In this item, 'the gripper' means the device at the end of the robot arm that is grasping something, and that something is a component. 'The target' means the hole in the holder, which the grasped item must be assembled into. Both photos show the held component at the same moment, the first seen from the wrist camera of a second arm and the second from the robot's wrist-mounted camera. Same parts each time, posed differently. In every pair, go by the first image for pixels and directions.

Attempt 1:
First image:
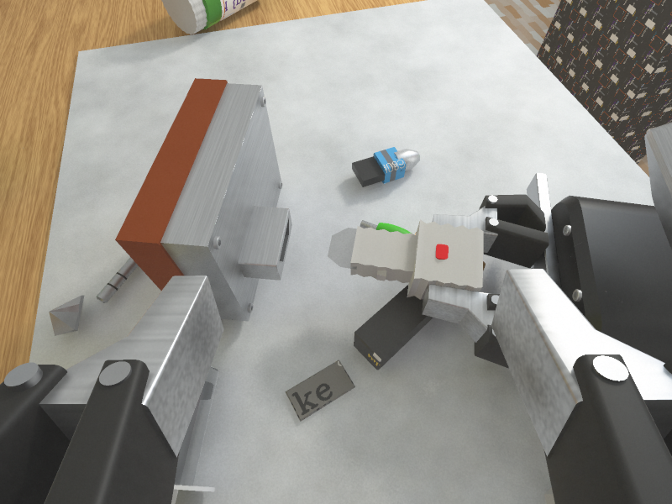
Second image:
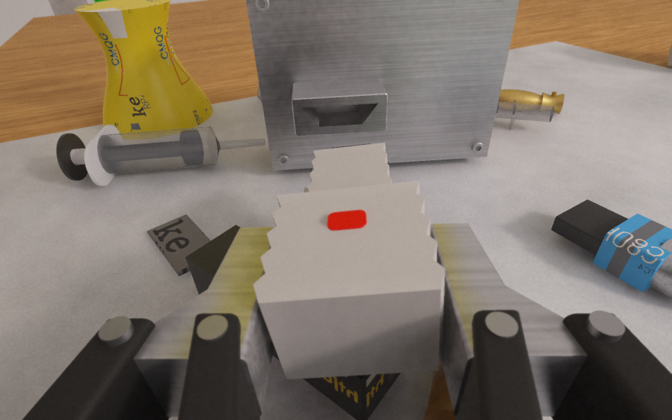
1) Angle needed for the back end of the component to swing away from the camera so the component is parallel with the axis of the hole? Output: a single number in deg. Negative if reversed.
3
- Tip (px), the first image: x=329, y=247
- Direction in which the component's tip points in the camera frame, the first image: [-0.98, -0.15, 0.10]

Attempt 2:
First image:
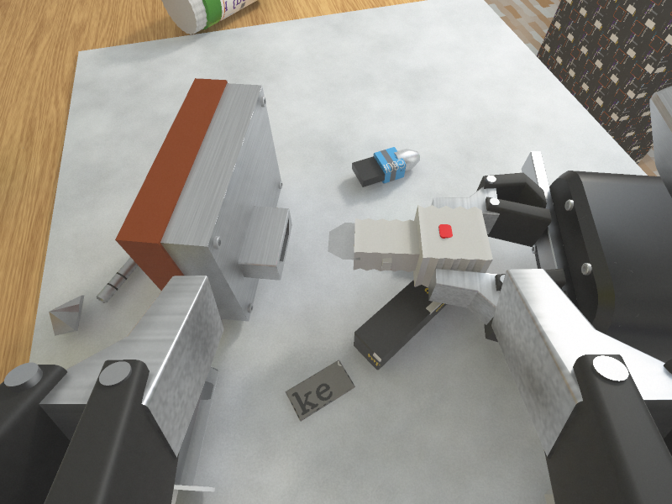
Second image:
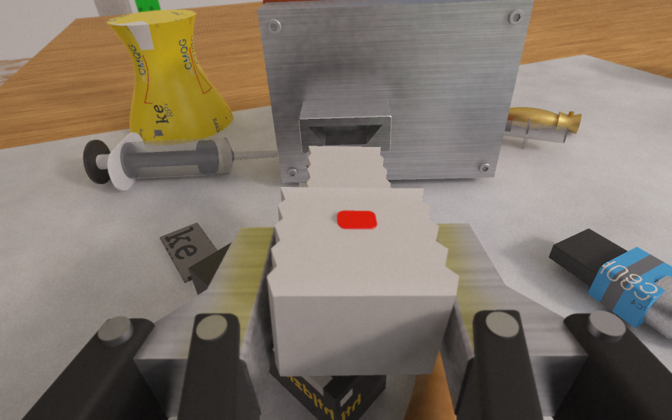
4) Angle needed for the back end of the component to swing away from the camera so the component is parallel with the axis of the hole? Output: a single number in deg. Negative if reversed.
-2
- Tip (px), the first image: x=328, y=243
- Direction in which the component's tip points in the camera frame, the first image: [-1.00, -0.04, 0.03]
